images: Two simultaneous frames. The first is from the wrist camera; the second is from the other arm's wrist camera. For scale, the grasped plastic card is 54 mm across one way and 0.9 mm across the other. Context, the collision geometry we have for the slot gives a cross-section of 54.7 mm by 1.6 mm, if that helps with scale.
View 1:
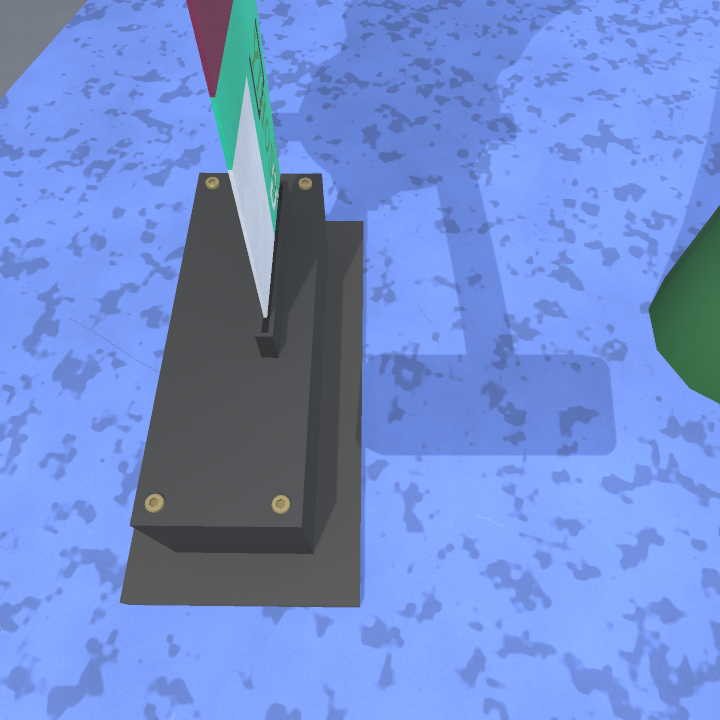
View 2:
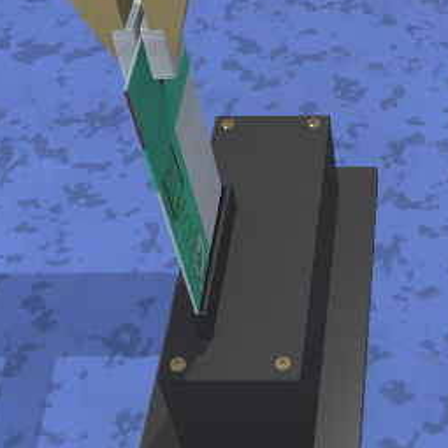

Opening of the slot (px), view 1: (272, 252)
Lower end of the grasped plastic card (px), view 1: (272, 241)
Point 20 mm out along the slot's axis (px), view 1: (262, 203)
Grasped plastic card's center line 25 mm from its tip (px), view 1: (261, 175)
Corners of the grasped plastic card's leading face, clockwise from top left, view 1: (277, 178), (280, 178), (267, 313), (264, 313)
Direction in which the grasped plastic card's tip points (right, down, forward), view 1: [-0.02, 0.47, 0.88]
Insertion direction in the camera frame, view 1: [0.00, 0.46, 0.89]
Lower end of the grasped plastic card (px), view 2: (209, 247)
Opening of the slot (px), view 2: (211, 244)
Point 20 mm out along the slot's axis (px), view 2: (200, 200)
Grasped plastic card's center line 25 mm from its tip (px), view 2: (193, 191)
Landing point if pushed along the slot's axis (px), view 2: (210, 251)
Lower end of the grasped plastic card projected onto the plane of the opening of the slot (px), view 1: (273, 244)
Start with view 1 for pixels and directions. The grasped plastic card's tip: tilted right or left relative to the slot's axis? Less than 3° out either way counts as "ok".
ok
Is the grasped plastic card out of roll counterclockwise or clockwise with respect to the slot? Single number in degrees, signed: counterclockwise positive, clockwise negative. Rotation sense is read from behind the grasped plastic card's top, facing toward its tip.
1
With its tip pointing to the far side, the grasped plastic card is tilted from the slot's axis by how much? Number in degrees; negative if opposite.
0
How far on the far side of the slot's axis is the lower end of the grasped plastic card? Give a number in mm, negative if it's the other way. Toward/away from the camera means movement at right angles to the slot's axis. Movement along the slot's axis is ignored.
2.7
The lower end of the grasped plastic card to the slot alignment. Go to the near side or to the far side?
Near side
